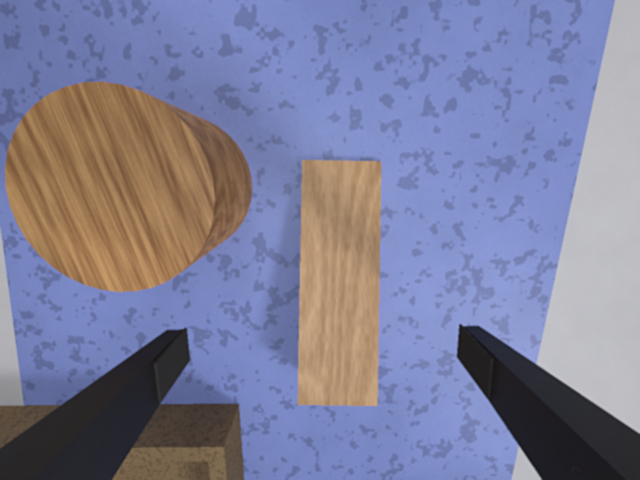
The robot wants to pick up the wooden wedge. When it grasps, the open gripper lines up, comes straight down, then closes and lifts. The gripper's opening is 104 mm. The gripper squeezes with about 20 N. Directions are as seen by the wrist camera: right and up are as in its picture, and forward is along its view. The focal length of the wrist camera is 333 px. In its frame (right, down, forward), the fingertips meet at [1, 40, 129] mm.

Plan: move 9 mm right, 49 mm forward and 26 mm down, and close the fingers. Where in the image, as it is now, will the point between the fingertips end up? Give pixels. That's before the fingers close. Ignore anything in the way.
[338, 362]

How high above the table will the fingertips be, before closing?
5 mm

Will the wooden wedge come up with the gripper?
Yes.
